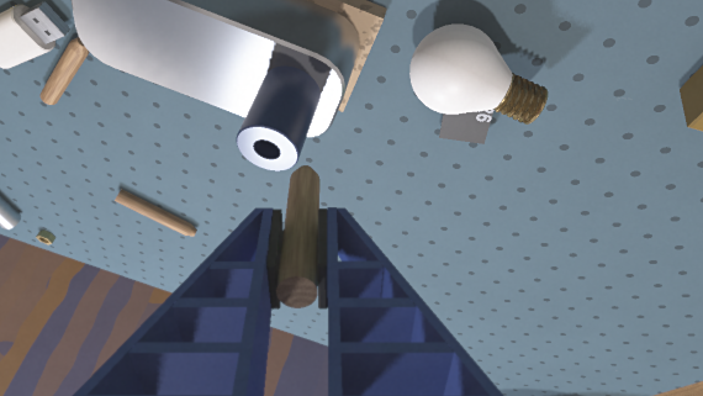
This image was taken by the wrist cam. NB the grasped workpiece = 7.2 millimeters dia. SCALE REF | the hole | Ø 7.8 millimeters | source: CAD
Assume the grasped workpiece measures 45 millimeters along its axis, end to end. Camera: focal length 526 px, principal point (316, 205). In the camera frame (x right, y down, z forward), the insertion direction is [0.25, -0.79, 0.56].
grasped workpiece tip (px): (305, 172)
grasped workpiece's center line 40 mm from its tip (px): (298, 274)
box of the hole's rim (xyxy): [253, 139, 280, 159]
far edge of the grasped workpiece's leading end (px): (303, 179)
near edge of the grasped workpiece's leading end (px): (307, 165)
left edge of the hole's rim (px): (253, 144)
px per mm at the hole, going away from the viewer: 2.3
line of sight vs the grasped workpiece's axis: 27.9 deg
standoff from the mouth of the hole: 8.2 mm
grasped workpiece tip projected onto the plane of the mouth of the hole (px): (313, 148)
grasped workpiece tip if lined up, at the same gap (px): (257, 173)
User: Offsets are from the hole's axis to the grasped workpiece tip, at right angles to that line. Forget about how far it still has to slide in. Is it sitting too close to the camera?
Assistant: Yes
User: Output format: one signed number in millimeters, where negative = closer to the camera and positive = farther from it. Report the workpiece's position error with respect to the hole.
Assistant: -7.7
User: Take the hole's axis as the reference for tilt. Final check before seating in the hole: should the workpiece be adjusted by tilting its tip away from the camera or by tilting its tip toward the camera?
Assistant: It should be adjusted by tilting its tip 25.8° toward the camera.
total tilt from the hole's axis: 26.4 deg
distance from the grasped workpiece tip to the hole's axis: 13.6 mm
